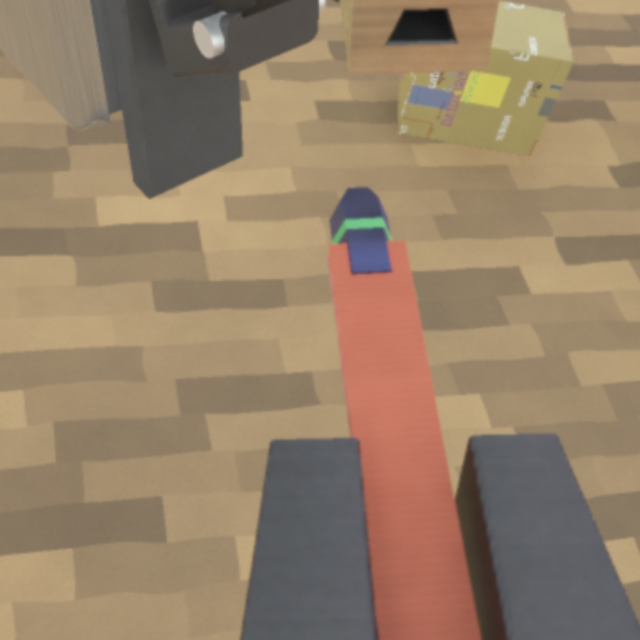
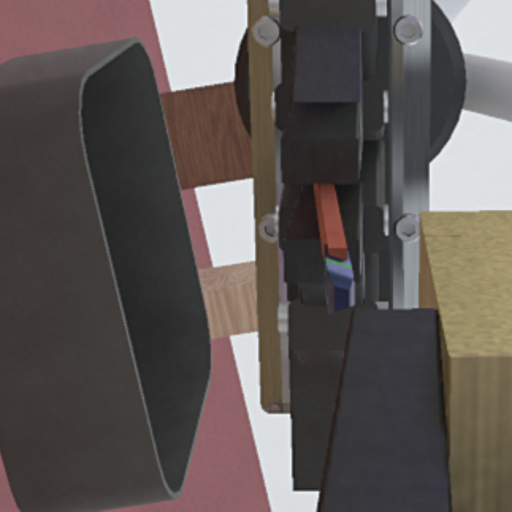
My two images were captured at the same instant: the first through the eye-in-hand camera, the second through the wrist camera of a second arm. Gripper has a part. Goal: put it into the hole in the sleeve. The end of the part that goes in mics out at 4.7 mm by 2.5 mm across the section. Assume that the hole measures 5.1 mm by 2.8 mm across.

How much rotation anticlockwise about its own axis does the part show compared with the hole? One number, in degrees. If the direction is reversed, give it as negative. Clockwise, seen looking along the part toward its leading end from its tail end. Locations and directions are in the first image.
-0.2
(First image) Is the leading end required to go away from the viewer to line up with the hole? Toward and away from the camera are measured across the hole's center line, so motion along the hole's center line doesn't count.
no
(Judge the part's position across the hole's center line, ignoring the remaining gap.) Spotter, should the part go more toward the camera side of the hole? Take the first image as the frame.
Yes
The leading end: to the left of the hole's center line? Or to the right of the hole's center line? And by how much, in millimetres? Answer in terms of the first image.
left, 7 mm
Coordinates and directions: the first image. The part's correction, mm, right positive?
7 mm
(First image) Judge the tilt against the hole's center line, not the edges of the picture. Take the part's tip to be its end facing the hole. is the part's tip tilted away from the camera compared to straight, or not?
no
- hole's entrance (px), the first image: (423, 27)
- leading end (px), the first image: (357, 193)
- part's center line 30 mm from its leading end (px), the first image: (414, 557)
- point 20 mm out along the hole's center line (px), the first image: (465, 208)
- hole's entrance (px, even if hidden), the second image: (467, 270)
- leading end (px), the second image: (342, 298)
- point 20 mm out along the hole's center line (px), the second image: (447, 206)
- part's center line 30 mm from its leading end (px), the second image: (325, 201)
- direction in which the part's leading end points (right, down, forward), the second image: [0.08, 0.23, -0.97]
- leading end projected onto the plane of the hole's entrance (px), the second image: (340, 326)
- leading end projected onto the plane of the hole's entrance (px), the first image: (350, 141)
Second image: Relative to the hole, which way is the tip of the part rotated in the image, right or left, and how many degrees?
Right, 4.8 degrees
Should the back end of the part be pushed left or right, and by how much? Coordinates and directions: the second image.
Right, 4.8°
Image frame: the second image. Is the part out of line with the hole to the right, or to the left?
left
